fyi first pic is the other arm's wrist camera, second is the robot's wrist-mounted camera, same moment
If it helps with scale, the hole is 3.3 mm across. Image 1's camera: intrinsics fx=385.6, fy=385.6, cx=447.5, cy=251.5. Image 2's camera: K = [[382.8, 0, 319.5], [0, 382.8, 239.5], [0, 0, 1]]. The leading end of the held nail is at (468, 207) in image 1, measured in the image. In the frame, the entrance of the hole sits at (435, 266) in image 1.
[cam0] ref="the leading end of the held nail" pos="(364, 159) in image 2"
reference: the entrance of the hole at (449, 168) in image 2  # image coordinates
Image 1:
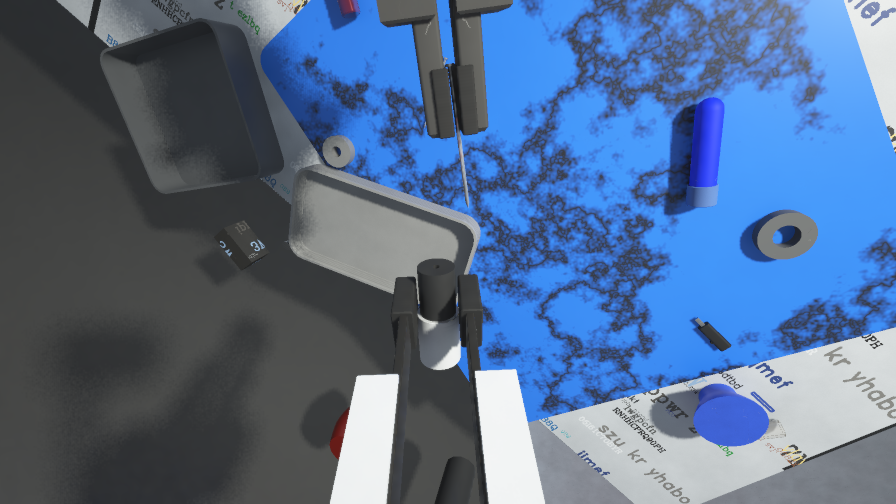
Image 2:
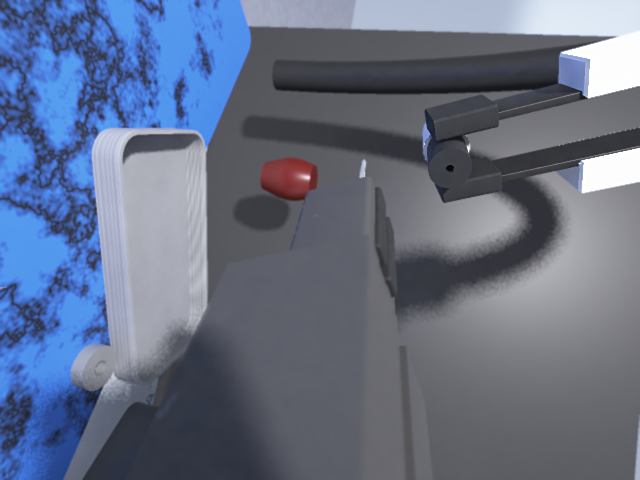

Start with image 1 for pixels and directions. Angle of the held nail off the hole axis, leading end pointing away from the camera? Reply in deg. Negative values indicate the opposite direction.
1
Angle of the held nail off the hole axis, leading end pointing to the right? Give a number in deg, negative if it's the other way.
6
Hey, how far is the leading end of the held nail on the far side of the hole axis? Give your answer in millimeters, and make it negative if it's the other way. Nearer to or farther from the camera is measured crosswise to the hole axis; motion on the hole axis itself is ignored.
29.1
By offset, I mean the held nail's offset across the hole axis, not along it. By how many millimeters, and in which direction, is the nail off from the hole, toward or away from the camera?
29.1 mm away from the camera
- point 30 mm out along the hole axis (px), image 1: (432, 198)
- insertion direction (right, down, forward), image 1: [0.03, 0.91, 0.42]
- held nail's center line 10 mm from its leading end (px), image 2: (362, 173)
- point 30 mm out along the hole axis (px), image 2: (456, 204)
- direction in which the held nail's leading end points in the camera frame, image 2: [0.16, -0.62, 0.76]
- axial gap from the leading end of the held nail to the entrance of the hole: 16.0 mm
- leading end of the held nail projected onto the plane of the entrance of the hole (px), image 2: (368, 144)
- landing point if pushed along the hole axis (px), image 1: (468, 238)
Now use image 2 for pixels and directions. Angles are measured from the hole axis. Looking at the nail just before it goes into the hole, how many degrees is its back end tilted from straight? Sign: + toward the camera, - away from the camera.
-6°
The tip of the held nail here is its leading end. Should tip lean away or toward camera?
away
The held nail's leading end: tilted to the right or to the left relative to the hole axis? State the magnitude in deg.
left, 2°
